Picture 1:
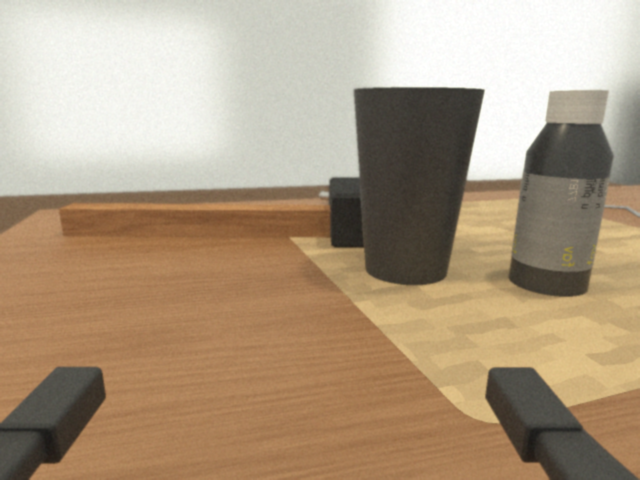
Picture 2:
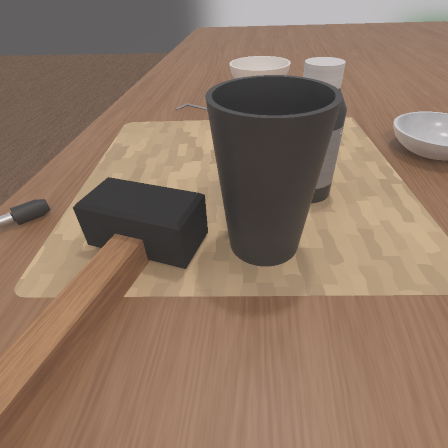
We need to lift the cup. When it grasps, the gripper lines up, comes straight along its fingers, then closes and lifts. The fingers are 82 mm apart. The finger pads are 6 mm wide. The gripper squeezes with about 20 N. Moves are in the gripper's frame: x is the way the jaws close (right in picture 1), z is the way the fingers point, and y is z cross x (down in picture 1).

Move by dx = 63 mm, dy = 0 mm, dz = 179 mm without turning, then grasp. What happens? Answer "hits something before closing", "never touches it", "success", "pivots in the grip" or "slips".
success

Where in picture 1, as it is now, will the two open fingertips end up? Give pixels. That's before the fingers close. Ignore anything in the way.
(345, 206) and (481, 207)

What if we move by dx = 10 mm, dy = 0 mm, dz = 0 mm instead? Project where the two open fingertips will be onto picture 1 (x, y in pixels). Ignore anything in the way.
(150, 382) and (529, 383)

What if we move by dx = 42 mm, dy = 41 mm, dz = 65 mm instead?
(305, 375) and (519, 375)

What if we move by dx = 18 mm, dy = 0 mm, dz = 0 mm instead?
(191, 382) and (569, 383)
